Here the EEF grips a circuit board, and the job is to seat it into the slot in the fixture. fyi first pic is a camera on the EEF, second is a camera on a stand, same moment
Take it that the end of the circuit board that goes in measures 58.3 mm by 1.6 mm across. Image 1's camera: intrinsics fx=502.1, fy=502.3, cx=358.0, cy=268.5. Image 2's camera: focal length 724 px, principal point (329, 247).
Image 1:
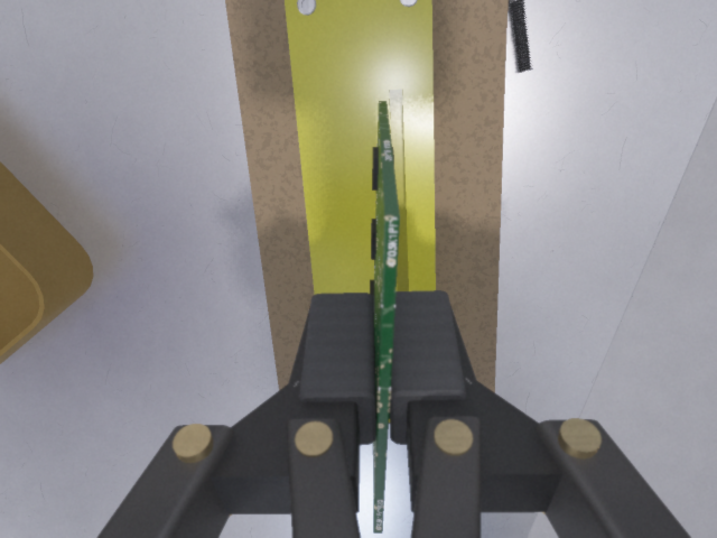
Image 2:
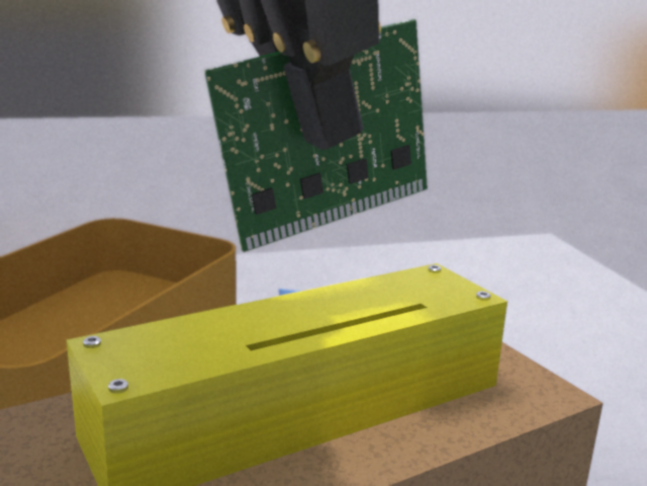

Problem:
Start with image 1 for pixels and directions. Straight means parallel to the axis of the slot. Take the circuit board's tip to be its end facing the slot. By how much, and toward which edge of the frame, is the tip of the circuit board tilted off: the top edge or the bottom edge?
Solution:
12° toward the top edge

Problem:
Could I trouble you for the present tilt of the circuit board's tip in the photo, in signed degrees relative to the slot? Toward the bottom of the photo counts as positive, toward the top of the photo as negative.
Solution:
-12°

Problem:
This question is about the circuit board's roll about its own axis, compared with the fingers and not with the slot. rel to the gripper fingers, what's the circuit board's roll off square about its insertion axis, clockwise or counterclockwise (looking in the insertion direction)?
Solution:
clockwise

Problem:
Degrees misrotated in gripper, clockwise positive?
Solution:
+3°

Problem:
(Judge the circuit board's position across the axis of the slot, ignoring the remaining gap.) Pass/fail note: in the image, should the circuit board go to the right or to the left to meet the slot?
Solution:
To the right

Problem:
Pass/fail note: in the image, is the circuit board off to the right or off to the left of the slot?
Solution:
Off to the left

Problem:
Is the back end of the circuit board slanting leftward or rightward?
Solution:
It slants rightward.

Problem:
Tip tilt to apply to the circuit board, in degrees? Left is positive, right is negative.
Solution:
-3°

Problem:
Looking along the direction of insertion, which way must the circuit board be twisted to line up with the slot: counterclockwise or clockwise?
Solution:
counterclockwise

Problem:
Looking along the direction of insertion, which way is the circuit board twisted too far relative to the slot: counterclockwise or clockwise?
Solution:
clockwise

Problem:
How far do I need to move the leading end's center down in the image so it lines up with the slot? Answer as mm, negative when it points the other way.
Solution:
0
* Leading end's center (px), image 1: (378, 238)
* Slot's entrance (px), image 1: (399, 205)
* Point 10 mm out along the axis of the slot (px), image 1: (400, 214)
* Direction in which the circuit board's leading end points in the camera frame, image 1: [0.02, -0.53, 0.85]
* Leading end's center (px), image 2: (338, 218)
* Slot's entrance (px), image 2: (342, 325)
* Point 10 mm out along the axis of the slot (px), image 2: (343, 293)
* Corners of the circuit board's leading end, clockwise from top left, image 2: (244, 249), (422, 188), (425, 190), (246, 251)
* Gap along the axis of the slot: 31 mm
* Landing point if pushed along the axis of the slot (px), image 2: (334, 318)
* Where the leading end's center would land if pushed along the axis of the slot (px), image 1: (382, 205)
